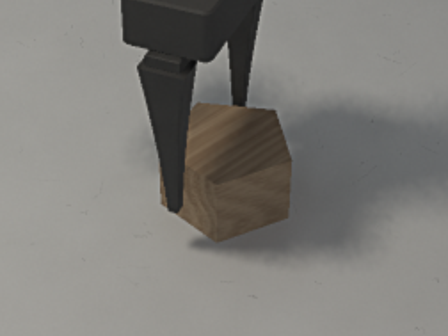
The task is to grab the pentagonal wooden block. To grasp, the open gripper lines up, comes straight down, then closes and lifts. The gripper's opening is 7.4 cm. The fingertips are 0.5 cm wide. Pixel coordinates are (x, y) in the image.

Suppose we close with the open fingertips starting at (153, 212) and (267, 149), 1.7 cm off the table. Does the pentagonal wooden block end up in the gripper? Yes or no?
No
